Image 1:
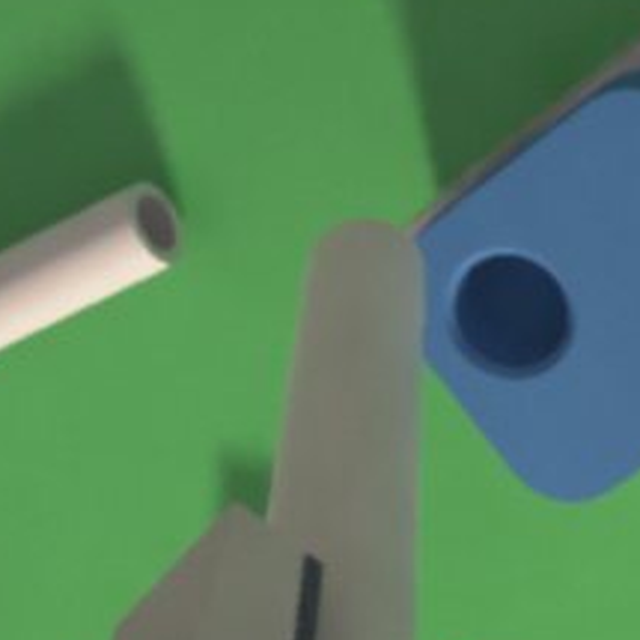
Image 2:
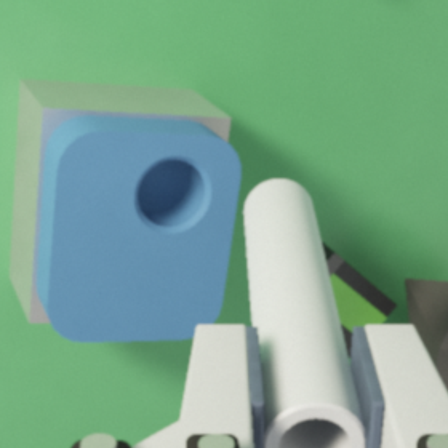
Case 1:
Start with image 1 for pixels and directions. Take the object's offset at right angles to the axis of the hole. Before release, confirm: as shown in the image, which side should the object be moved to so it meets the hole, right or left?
Right
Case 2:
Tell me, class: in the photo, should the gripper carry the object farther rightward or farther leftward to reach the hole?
It should carry it farther rightward.
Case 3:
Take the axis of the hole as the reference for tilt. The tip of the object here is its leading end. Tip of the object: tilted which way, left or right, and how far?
15.4° to the left
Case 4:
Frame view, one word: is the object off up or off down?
up
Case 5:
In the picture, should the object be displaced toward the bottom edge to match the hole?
Yes
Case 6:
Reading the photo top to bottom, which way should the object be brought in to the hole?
Toward the bottom
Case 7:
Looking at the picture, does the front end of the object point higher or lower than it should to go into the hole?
higher
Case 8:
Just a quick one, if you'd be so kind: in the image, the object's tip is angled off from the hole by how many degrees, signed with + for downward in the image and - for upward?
-11.2°
